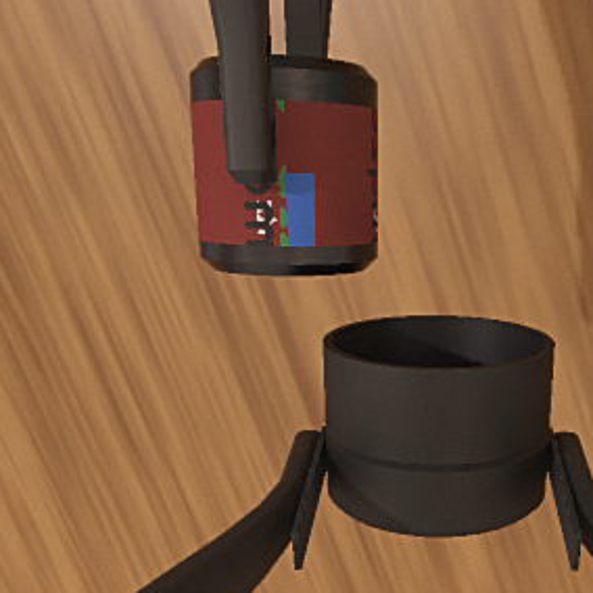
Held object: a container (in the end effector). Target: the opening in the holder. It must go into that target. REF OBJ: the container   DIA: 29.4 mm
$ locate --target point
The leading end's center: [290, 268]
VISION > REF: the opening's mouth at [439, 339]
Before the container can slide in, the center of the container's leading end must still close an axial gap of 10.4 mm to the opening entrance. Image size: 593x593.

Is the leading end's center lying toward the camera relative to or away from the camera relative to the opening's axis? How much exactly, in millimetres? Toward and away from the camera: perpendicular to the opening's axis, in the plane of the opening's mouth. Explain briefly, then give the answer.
Leading end at [290, 268], opening at [439, 339]
Gap along the axis ≈ 10.4 mm
Pushed straight in, it lands at [293, 328]
Its miss has a component of 11.3 px away from the camera
Scale that way ≈ 1.35 px/mm
Offset = 11.3 / 1.35 = 8.4 mm
So: Away, 8.4 mm
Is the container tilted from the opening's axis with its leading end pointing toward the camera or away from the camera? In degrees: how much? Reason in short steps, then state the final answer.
If it were straight, the container would be seen about 81° from end-on
It's seen about 84° from end-on
Its rear end leans 84 - 81 = 3° away from the camera, so its leading end points toward the camera
So: Toward, 3 deg
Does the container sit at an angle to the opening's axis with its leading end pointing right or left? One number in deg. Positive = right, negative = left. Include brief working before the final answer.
Leading end at [290, 268]
30 mm back along its center line: [284, 77]
If it were straight, that would be at [282, 76]
The difference has a component of 1.9 px right
At about 6.4 px/mm, that's 1.9 / 6.4 = 0.3 mm
Its rear end leans asin(0.3 / 30) = 1° that way, so its leading end points left
So: -1
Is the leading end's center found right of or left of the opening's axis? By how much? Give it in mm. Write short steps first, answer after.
Leading end at [290, 268], opening at [439, 339]
Gap along the axis ≈ 10.4 mm
Pushed straight in, it lands at [293, 328]
Its miss has a component of 145.6 px left
Scale that way ≈ 5.9 px/mm
Offset = 145.6 / 5.9 = 24.7 mm
So: Left, 24.7 mm
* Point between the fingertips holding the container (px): [285, 175]
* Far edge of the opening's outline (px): [430, 316]
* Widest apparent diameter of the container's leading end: 152 px
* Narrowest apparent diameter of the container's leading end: 16 px
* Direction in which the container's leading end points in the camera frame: [-0.02, 0.96, 0.28]
